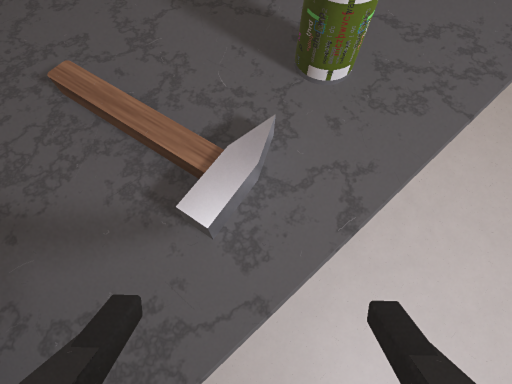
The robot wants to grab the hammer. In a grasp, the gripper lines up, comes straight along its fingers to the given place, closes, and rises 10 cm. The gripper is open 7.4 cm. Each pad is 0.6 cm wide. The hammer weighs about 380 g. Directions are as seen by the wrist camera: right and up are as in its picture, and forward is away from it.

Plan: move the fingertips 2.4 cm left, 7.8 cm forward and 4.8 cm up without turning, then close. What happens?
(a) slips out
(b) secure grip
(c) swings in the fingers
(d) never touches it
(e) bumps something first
d

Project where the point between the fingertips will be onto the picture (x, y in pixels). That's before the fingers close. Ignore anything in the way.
(216, 176)

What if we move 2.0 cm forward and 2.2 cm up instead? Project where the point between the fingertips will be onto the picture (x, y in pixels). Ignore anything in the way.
(254, 233)

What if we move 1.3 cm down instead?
(253, 346)

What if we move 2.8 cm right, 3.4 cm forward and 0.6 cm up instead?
(315, 264)

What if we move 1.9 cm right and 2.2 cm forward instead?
(302, 285)

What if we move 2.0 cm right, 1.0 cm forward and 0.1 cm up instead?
(308, 293)

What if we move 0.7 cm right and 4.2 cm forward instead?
(269, 271)
